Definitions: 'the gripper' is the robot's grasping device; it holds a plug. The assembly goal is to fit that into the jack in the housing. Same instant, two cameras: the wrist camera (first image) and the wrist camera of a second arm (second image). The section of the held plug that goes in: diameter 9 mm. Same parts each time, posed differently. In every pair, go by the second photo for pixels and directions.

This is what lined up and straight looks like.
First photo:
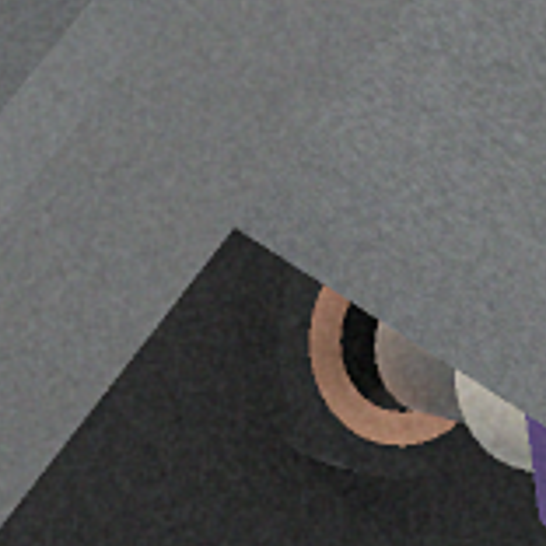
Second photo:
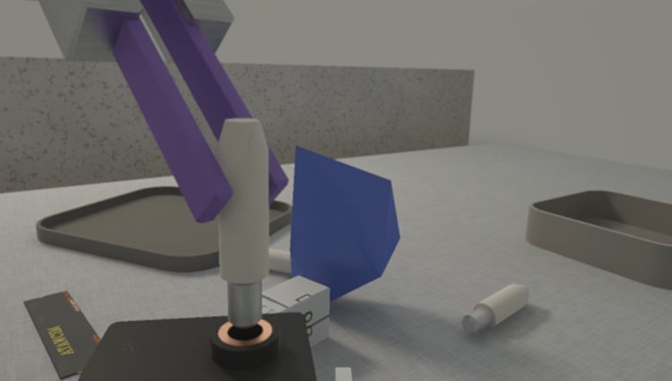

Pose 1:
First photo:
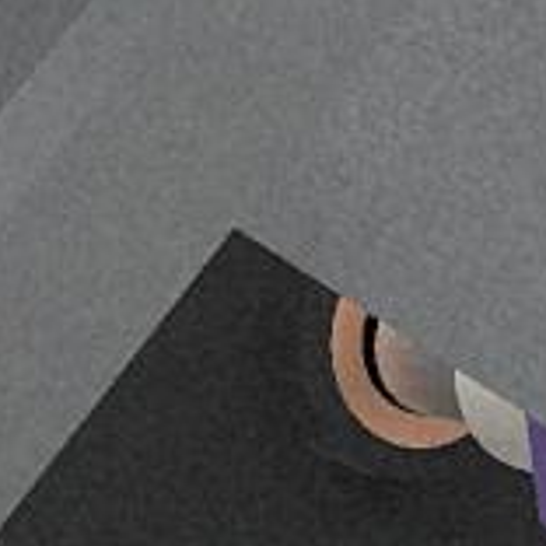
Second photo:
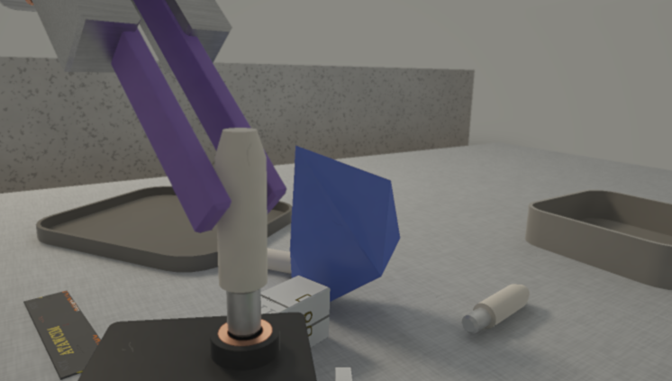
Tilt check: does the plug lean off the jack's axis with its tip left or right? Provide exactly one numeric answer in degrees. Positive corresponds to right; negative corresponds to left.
0

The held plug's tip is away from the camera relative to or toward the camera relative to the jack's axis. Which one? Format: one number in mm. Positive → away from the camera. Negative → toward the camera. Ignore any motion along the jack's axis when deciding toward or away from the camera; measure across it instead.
0

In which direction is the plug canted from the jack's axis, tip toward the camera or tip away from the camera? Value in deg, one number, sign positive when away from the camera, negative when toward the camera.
0
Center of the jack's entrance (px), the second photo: [245, 331]
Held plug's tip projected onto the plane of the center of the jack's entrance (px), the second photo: [244, 331]

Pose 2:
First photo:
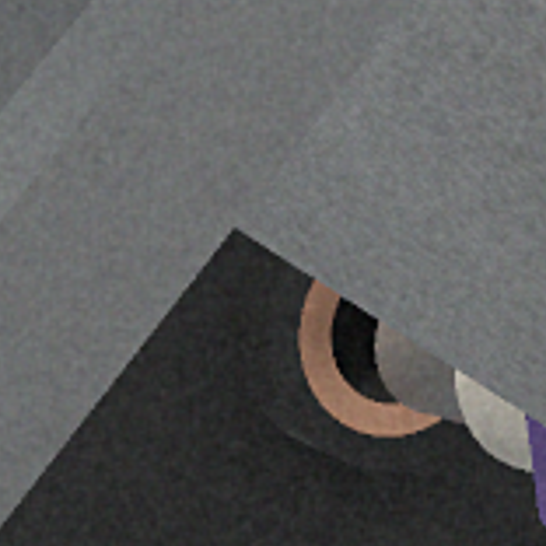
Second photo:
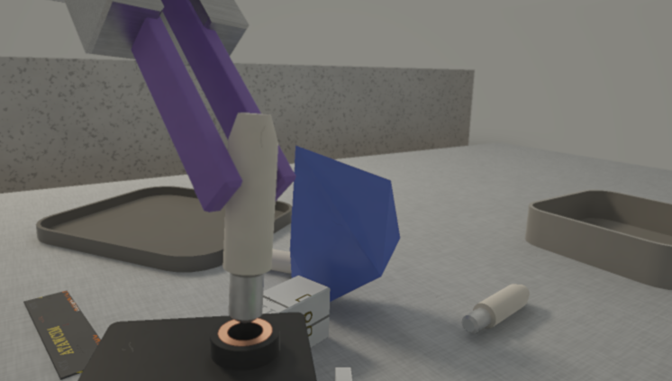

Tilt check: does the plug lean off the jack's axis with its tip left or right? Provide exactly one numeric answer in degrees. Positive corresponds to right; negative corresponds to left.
-3

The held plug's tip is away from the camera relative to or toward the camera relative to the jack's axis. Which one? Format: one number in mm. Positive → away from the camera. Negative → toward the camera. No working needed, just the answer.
0

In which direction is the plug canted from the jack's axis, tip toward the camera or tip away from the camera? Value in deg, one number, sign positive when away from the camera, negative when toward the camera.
-4
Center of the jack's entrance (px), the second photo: [245, 331]
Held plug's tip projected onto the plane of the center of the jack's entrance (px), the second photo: [245, 331]

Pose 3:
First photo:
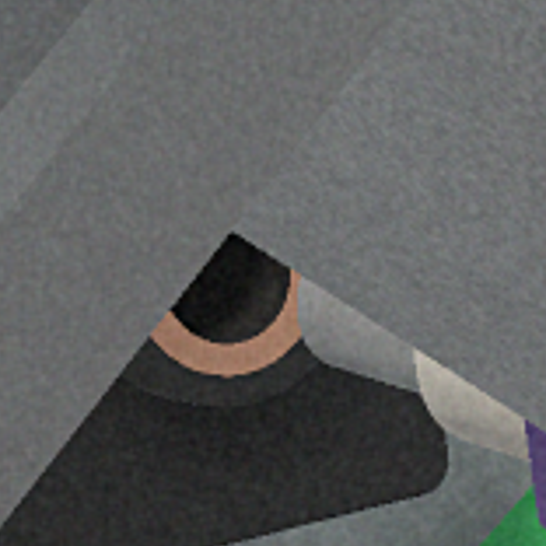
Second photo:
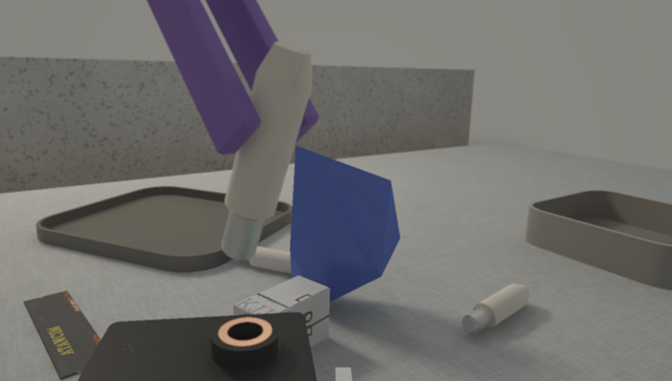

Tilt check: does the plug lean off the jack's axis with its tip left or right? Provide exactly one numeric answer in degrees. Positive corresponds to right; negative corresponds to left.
-14

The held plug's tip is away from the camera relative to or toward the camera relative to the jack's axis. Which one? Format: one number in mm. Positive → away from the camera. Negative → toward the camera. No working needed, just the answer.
0

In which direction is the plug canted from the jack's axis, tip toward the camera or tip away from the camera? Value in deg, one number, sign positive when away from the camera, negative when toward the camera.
13
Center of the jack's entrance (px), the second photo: [245, 331]
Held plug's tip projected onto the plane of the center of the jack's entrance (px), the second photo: [238, 332]

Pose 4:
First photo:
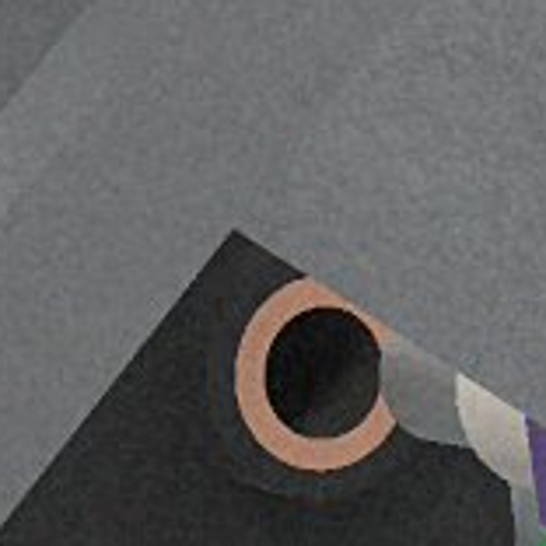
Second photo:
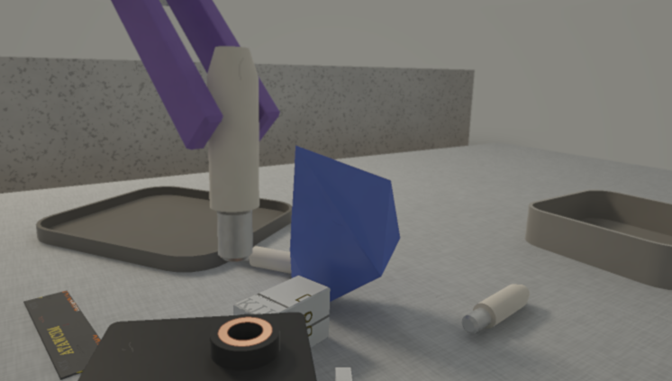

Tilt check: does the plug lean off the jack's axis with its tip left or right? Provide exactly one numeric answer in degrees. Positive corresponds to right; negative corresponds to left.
0

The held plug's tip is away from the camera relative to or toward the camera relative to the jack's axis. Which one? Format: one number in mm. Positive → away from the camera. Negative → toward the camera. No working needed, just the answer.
3

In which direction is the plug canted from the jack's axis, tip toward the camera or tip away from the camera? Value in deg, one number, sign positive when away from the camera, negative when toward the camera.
-3
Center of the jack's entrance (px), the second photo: [245, 331]
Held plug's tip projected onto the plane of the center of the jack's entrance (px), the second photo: [236, 326]

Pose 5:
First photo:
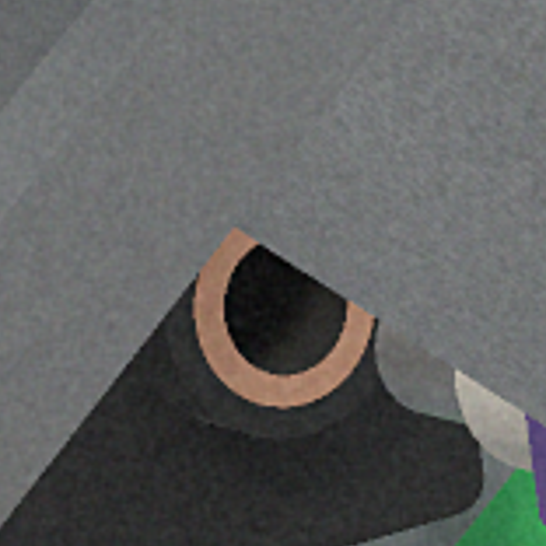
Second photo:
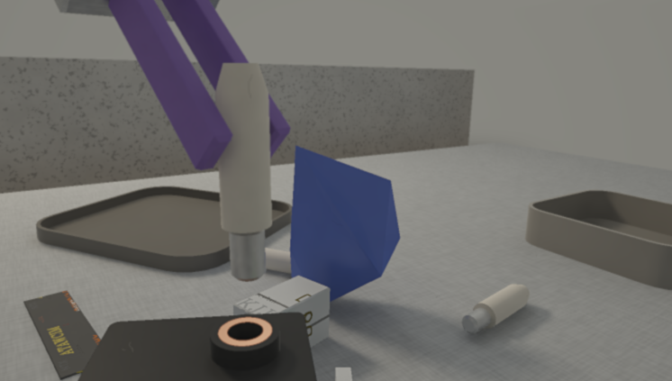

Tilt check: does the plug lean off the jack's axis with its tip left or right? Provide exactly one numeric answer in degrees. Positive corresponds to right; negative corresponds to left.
1

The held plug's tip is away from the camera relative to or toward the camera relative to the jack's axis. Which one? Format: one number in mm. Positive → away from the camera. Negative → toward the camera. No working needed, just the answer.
-1

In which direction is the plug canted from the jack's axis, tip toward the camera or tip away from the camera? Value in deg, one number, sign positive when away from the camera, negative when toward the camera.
0
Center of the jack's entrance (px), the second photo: [245, 331]
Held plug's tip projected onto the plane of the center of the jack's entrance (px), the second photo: [249, 333]
